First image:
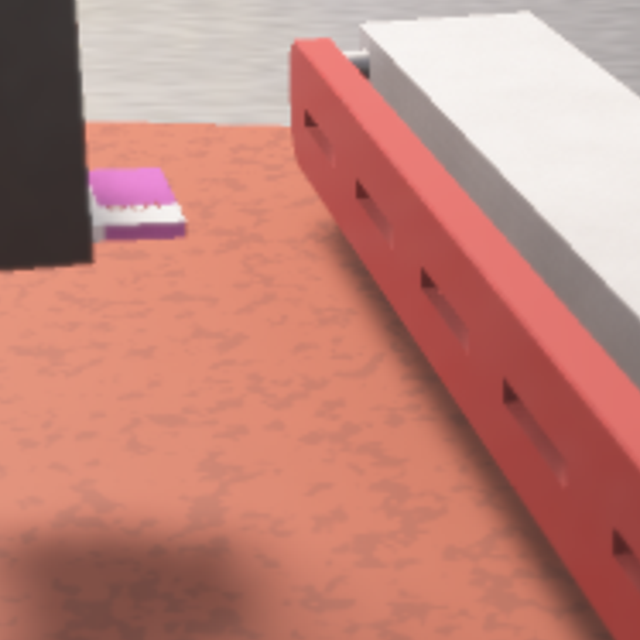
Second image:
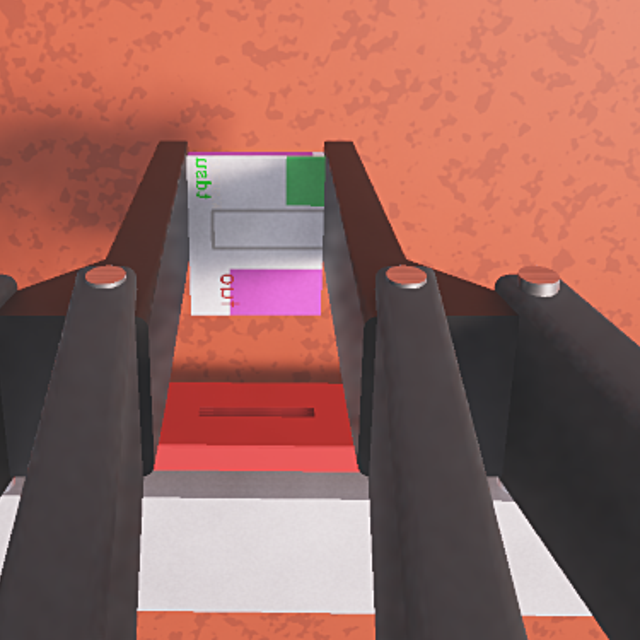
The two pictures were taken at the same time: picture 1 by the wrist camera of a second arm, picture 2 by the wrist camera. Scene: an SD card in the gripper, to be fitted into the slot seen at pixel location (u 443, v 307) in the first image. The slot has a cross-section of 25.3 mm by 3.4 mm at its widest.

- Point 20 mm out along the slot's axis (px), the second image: (256, 331)
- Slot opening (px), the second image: (256, 411)

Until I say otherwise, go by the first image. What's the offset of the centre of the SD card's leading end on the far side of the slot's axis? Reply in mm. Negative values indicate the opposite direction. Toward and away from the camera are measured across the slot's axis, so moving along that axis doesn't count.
-5.6

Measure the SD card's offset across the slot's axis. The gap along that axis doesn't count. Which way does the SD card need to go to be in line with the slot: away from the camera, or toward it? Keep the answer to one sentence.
It needs to go away from the camera.
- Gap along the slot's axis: 34.7 mm

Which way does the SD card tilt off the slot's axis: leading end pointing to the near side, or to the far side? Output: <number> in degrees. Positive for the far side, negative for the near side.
1

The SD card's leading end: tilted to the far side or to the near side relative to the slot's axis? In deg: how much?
1° to the far side
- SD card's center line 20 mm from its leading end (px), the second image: (255, 216)
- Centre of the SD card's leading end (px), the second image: (255, 312)
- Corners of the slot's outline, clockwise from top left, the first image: (420, 264), (468, 329), (468, 353), (420, 287)
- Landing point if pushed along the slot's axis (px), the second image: (255, 466)
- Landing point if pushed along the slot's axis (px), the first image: (443, 179)
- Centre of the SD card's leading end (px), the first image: (173, 201)
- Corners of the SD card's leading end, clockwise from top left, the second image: (192, 309), (319, 309), (320, 315), (191, 315)
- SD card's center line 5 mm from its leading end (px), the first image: (133, 203)

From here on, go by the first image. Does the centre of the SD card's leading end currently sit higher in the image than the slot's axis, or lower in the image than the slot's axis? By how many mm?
16.4 mm higher

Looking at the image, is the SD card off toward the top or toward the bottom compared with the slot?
It's off toward the top of the image.

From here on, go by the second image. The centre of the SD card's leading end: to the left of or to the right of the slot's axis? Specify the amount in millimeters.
0.2 mm left
